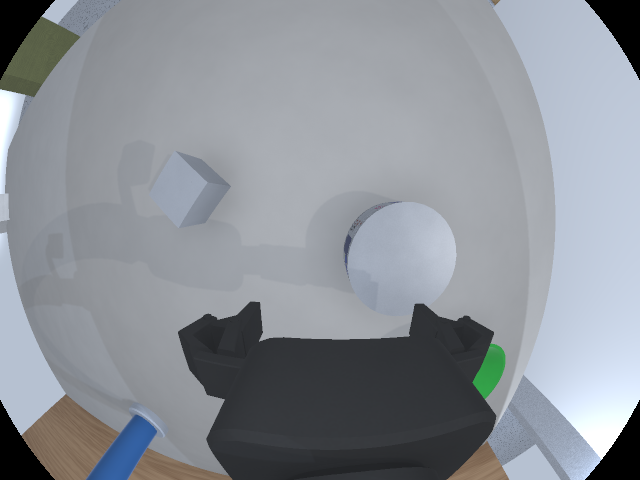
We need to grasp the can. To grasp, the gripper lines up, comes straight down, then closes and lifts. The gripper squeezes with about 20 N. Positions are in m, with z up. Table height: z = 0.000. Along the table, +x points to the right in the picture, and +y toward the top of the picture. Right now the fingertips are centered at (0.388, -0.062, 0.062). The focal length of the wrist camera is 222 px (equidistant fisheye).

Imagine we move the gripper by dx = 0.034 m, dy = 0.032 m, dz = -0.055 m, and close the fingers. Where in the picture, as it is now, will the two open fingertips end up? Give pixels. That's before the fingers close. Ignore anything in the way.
(318, 249) and (428, 251)

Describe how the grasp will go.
A finger hits the can on the way in.
